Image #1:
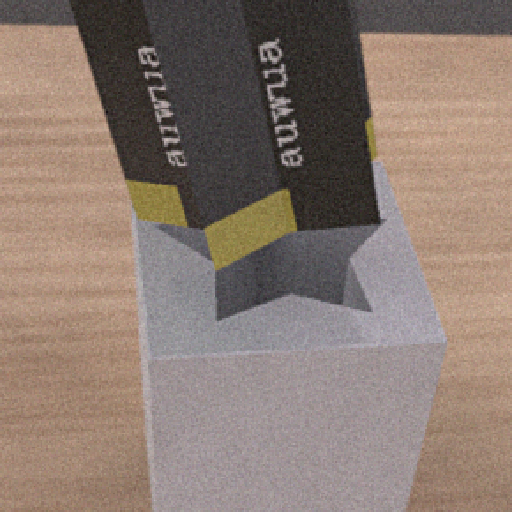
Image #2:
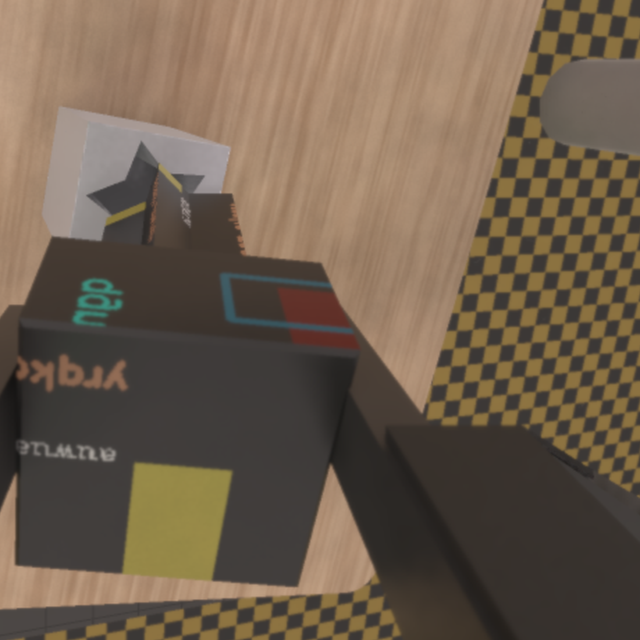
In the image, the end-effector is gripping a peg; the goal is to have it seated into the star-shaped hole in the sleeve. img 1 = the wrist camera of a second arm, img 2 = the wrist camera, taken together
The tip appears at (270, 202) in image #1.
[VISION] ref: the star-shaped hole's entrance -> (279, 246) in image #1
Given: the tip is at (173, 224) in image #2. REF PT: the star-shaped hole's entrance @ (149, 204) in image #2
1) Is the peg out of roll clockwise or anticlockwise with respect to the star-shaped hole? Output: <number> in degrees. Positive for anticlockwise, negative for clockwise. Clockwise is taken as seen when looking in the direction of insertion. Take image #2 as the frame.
7
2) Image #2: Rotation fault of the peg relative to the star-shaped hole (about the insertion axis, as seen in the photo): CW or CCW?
CCW
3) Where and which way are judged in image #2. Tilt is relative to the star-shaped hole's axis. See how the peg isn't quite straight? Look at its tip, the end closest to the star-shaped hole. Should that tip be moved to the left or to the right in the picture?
Left
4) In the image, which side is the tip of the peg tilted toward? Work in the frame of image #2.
Right
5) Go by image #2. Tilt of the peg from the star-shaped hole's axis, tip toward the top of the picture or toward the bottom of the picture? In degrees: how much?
up, 9°
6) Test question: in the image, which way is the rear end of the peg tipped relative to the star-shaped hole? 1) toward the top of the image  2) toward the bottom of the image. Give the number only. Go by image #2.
2
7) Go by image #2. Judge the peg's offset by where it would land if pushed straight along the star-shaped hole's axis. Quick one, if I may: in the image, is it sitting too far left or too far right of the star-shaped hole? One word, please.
right
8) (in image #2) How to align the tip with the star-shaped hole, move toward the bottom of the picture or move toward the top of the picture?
up
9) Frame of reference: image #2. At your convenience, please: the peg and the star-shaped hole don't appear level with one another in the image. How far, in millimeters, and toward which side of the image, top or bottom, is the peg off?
Toward the bottom, 4 mm
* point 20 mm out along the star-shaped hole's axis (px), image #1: (286, 148)
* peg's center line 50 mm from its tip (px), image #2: (173, 299)
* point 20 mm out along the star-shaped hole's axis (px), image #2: (164, 217)
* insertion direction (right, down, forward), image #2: [-0.28, -0.25, 0.93]
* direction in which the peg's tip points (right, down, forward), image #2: [0.00, -0.41, 0.91]
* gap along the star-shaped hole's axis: 14 mm
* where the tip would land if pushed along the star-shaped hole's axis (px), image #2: (162, 215)
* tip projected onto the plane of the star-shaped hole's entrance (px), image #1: (266, 267)
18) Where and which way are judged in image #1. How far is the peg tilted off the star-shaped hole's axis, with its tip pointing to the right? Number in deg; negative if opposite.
15
